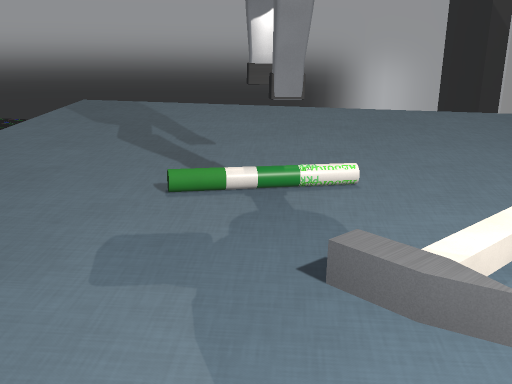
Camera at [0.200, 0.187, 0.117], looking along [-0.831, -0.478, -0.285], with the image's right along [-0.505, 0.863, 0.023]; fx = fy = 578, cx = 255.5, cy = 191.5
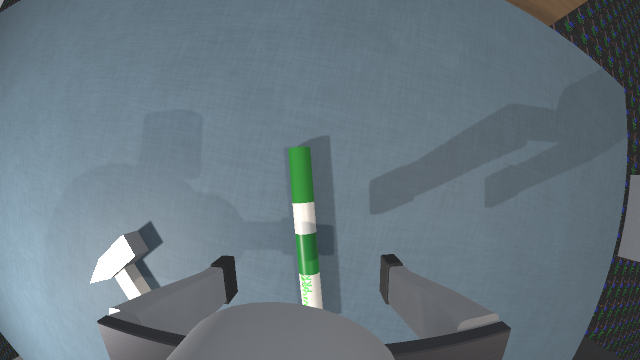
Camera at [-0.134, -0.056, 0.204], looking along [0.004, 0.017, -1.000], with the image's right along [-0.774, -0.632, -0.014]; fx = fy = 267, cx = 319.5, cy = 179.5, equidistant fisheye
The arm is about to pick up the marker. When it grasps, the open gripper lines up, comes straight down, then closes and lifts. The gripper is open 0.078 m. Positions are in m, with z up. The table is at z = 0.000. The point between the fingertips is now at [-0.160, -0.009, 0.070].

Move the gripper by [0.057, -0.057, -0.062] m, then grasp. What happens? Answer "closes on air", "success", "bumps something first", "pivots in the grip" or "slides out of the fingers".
success

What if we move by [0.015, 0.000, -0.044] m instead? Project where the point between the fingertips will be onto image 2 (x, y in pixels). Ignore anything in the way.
[293, 240]

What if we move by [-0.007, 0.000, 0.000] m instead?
[316, 284]

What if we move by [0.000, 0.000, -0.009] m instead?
[308, 271]

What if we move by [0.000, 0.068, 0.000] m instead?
[238, 349]

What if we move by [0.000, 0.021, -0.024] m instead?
[288, 286]

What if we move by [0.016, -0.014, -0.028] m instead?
[303, 227]

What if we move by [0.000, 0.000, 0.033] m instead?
[302, 303]

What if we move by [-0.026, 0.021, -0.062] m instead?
[320, 286]
